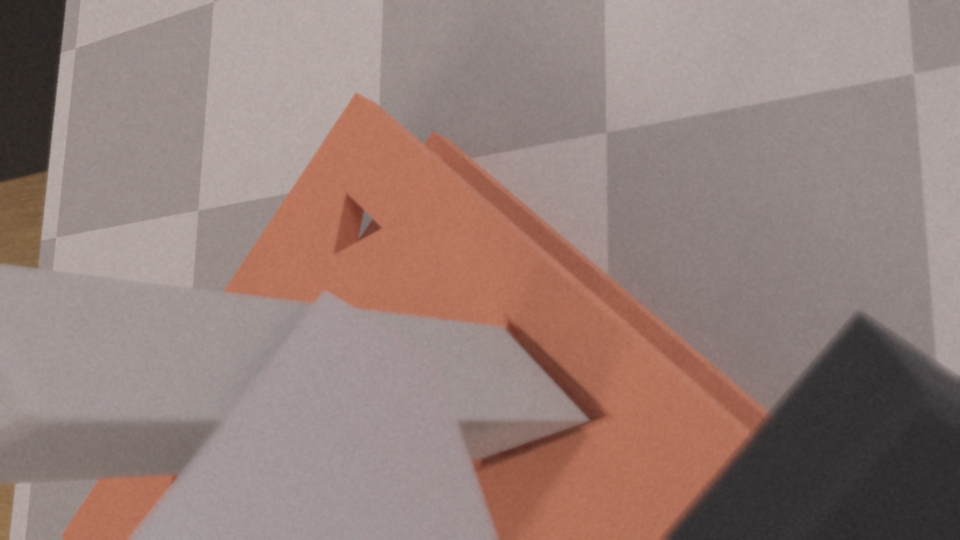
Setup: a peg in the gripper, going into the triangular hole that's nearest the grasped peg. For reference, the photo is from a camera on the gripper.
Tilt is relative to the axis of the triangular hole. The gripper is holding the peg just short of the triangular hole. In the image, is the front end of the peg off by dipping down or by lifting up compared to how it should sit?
up

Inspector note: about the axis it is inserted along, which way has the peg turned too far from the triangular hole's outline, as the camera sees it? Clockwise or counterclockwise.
clockwise

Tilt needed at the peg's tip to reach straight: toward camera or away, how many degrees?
Away, 2°

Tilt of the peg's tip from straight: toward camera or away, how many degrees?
Toward, 2°

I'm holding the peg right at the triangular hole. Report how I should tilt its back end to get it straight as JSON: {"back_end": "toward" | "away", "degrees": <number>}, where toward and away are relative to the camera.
{"back_end": "toward", "degrees": 2}
